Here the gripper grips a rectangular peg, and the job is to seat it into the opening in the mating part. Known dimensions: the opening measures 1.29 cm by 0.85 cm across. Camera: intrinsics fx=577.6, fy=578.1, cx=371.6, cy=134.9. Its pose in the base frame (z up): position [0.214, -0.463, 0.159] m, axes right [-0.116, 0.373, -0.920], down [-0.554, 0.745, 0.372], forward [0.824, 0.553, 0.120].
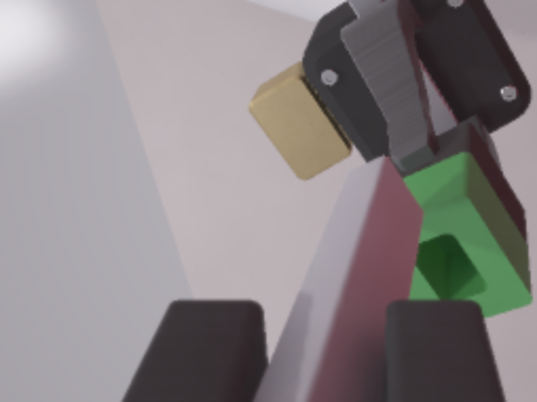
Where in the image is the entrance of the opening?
(447, 269)
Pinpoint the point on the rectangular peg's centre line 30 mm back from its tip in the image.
(338, 360)
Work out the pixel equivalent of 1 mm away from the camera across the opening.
4.8
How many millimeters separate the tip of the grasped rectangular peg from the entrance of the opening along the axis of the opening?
2.5 mm
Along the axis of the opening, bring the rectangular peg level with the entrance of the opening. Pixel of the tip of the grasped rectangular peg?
(388, 184)
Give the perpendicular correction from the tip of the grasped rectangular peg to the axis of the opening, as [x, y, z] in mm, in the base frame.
[-4.2, 17.1, -2.9]
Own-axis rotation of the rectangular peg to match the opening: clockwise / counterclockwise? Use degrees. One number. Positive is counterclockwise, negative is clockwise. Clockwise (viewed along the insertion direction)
1
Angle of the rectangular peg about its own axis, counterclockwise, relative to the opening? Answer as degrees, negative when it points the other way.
-1
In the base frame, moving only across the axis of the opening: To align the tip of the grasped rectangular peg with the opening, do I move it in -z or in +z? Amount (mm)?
-z, 2.9 mm
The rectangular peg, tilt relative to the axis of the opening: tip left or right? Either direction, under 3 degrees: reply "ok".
ok
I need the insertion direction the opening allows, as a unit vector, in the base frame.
[0.95, 0.19, -0.24]
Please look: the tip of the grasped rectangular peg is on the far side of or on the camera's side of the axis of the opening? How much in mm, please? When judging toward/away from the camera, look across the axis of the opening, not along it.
camera's side, 13.9 mm
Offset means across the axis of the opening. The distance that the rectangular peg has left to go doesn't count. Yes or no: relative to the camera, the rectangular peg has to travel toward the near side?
No
